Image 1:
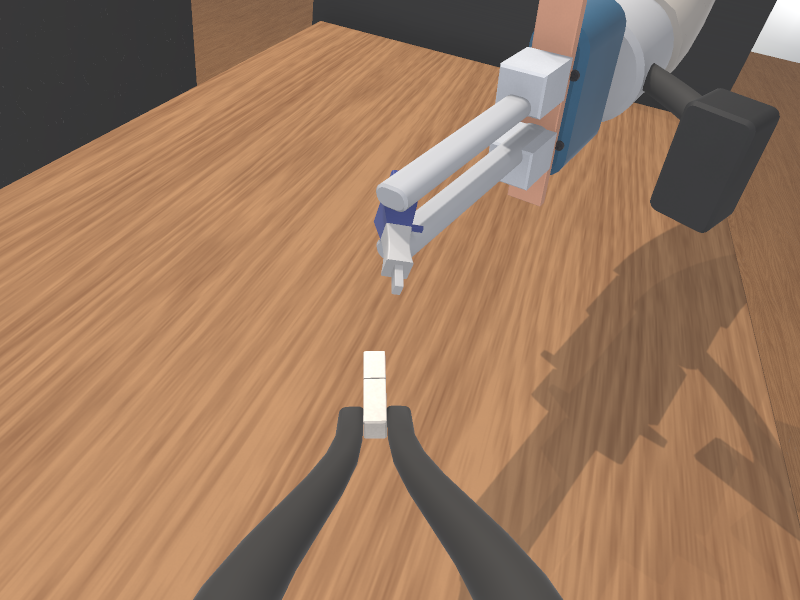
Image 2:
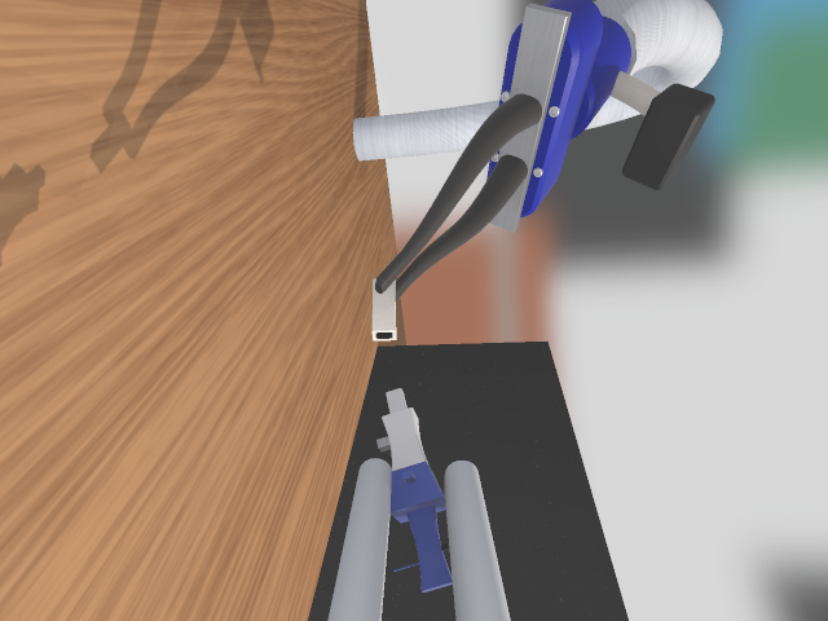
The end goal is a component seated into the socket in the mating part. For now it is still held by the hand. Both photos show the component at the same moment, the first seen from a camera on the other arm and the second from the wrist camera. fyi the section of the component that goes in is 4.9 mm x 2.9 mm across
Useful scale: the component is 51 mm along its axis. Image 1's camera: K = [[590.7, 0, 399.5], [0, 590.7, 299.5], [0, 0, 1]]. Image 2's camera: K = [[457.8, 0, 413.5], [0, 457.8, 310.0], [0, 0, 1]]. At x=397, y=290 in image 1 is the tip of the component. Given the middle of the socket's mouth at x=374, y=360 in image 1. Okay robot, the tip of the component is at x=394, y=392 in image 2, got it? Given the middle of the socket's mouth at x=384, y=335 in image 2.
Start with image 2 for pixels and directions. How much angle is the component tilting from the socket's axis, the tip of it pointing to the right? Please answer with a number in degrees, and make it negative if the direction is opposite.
-10.1

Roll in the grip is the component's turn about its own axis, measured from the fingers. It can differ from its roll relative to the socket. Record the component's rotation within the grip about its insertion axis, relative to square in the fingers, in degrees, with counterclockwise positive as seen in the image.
+13.2°

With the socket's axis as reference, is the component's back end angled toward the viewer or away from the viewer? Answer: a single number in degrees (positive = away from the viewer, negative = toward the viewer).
-0.8

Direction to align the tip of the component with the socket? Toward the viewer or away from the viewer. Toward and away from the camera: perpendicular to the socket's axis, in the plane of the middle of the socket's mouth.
away

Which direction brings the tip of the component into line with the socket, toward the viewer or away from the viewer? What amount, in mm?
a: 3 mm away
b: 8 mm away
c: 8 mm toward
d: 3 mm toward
b

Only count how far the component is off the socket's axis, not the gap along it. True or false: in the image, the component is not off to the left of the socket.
True

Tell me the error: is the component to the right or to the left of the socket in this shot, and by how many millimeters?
To the right, 3 millimeters

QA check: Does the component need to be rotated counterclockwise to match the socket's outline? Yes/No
No

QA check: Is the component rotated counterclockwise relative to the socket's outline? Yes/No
Yes

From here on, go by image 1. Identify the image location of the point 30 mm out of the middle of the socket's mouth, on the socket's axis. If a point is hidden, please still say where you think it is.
x=373, y=288

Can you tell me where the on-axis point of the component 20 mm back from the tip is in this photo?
x=396, y=242

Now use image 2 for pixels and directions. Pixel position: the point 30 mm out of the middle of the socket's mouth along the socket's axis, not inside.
x=384, y=416

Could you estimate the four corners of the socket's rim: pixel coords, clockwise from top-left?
x=376, y=332, x=392, y=332, x=392, y=338, x=376, y=338

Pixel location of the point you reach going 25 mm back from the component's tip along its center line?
x=413, y=474

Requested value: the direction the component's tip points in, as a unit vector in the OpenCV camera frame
[-0.22, -0.76, 0.61]

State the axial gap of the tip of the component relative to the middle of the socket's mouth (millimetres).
26

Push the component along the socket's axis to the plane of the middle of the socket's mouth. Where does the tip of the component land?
x=393, y=322

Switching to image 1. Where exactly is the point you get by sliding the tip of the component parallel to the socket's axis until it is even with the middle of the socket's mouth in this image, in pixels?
x=400, y=352
